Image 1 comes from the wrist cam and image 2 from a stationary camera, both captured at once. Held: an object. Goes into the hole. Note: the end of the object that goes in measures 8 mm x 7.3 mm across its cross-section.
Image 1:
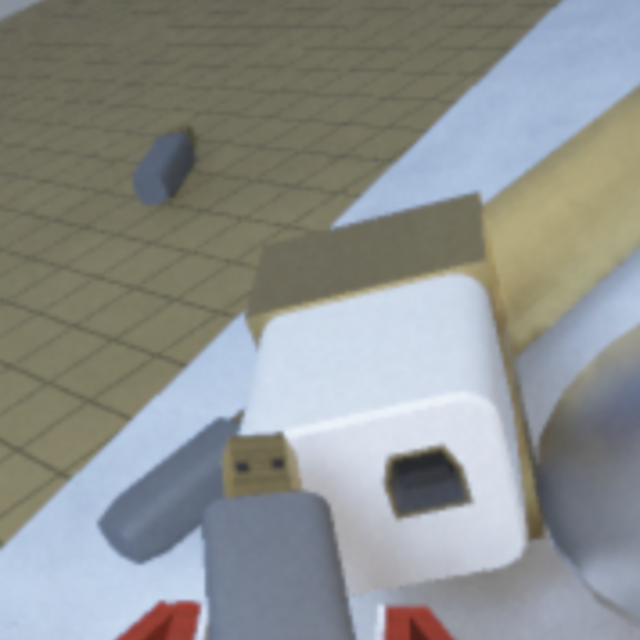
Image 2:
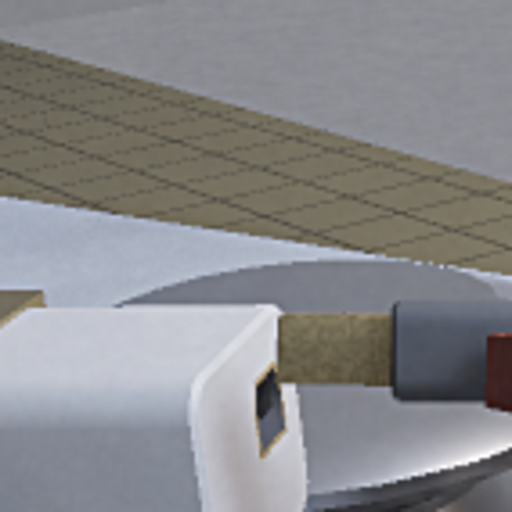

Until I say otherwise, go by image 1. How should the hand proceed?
Tilt the object's tail end 11 deg left, pivoting on its tip. Turn it 16 deg counterclockwise, as seen from its tail end. Move the object 19 mm right and 6 mm farther from the camera. Then guide it straight in.
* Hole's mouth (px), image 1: (425, 481)
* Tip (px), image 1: (260, 460)
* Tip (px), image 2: (281, 347)
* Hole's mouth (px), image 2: (269, 408)
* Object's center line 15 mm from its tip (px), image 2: (424, 349)
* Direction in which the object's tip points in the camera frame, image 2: [-1.00, -0.01, -0.09]
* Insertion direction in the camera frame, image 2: [-0.99, 0.01, 0.10]
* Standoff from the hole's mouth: 8 mm
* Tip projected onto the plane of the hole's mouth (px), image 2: (209, 348)
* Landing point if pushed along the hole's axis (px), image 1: (268, 420)
